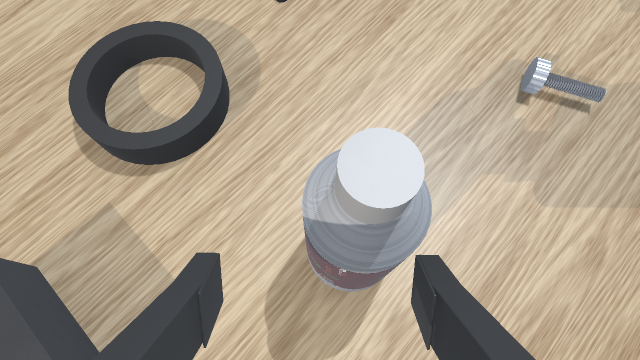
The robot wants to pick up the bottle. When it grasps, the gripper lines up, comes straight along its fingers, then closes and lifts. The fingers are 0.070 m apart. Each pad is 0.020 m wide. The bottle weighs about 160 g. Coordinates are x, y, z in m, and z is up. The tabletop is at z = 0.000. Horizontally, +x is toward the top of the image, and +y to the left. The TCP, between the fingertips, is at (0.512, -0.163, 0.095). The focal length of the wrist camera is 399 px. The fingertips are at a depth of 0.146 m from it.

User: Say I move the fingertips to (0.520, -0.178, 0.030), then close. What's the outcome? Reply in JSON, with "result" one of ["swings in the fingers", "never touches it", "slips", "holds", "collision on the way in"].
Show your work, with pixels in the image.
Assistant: Open fingertips: (278, 278) and (411, 279)
Their height above the table: 0.030 m
Way in: clear.
The fingers overlap it by 0.017 m from their tips.
They meet a corner or a slope.
That's too steep for friction to hold.
Answer: {"result": "slips"}

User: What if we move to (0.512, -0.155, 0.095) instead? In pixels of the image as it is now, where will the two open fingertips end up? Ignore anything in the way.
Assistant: (198, 277) and (389, 279)
